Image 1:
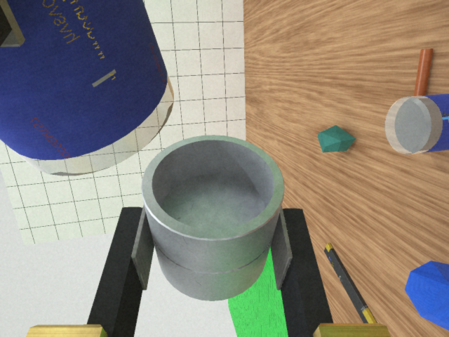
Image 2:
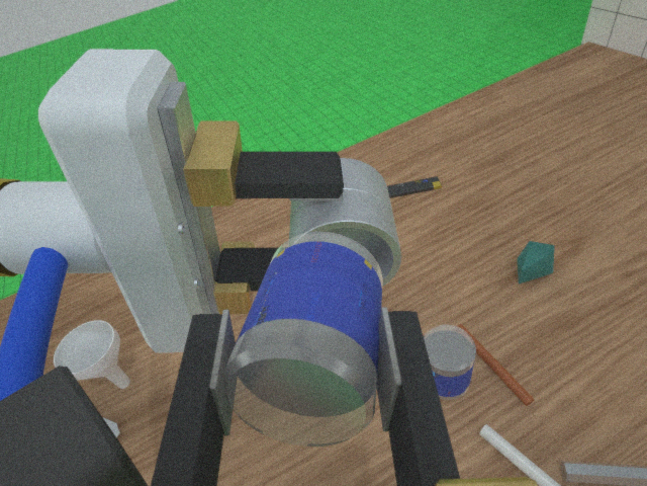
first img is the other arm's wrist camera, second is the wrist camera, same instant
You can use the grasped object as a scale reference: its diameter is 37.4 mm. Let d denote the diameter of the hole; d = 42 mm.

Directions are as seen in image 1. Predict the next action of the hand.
Tilt the grasped object's back end 11° right and 8° farther from the camera, pivoting on its leading end. Move the grasped object 29 mm right and 4 mm farther from the camera. Then guide it straight in.
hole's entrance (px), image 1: (213, 178)
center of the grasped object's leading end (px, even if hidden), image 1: (101, 116)
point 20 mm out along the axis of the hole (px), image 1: (214, 131)
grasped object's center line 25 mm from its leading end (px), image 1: (33, 13)
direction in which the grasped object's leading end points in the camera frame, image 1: [0.13, 0.57, 0.81]
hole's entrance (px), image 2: (344, 263)
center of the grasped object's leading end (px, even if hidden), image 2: (326, 275)
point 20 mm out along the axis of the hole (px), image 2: (347, 300)
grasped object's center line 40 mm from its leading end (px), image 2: (303, 373)
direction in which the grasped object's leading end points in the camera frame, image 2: [0.16, -0.56, 0.81]
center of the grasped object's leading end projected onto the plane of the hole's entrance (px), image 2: (324, 214)
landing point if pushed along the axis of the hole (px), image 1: (127, 198)
